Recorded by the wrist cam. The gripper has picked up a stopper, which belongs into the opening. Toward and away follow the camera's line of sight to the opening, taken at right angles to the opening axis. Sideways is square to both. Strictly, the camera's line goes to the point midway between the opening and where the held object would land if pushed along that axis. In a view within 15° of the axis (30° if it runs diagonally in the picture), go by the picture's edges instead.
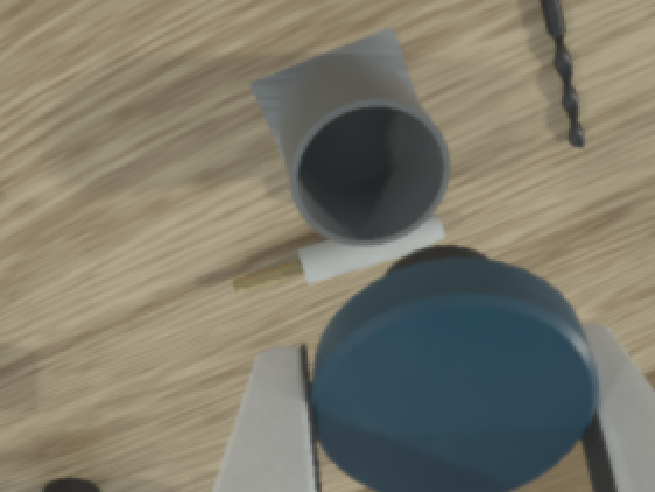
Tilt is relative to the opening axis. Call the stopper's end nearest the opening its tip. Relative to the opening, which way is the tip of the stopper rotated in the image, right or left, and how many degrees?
Right, 9 degrees
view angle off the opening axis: 29 degrees
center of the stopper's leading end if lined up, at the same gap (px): (410, 269)
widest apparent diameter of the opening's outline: 148 px
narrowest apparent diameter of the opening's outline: 130 px
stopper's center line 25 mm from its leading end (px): (456, 417)
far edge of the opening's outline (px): (397, 233)
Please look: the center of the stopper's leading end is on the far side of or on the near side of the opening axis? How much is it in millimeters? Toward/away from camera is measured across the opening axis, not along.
far side, 8.2 mm
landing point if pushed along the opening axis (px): (398, 205)
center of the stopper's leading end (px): (441, 302)
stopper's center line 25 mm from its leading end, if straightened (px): (488, 415)
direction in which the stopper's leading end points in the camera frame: [0.15, -0.58, 0.80]
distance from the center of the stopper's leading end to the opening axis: 8.6 mm
